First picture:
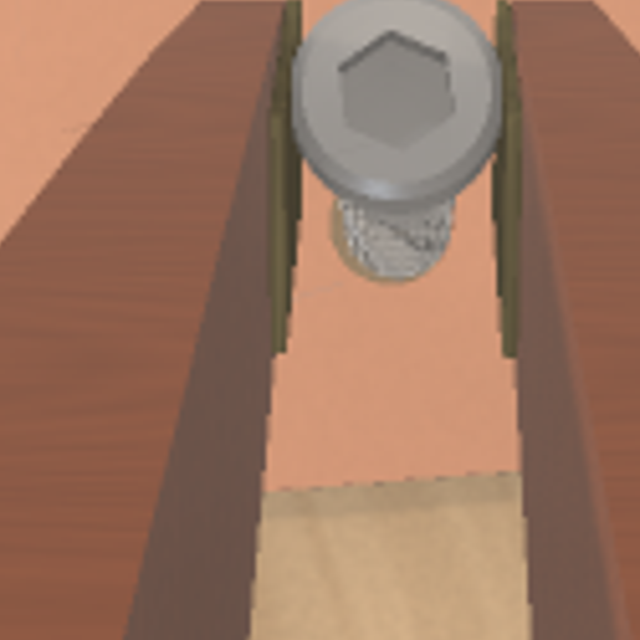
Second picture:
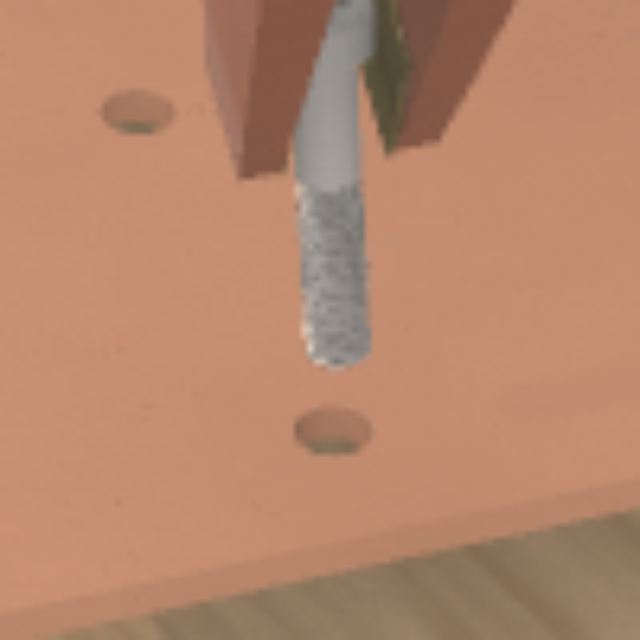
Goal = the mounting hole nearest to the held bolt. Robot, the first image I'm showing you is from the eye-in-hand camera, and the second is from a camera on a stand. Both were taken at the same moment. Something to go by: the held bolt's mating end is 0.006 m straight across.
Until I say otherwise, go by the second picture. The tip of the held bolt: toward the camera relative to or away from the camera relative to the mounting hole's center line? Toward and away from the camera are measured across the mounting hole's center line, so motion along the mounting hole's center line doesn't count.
toward
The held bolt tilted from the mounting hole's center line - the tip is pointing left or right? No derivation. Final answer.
right
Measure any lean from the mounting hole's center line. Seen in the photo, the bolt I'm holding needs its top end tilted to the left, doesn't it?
No
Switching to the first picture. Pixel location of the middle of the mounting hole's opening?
(390, 223)
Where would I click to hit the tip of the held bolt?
(398, 227)
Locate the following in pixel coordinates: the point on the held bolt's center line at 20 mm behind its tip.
(397, 161)
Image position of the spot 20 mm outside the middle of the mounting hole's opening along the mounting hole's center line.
(415, 181)
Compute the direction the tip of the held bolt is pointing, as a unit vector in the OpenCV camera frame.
[0.06, 0.21, 0.98]
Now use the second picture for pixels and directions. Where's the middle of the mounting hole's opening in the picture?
(333, 431)
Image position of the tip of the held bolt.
(338, 350)
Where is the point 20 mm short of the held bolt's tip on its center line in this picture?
(328, 164)
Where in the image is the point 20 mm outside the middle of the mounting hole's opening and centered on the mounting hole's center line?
(340, 253)
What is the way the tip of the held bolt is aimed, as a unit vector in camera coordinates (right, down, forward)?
[0.05, 0.76, 0.64]
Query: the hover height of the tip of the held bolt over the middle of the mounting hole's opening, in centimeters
1.03 cm
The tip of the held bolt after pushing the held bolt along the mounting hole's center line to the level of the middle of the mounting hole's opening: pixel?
(334, 440)
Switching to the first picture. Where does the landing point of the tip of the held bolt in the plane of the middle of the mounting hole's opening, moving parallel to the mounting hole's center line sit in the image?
(386, 245)
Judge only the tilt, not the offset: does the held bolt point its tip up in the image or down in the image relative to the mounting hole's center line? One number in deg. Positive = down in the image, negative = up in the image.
3
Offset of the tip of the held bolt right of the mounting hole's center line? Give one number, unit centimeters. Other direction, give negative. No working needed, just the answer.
-0.03
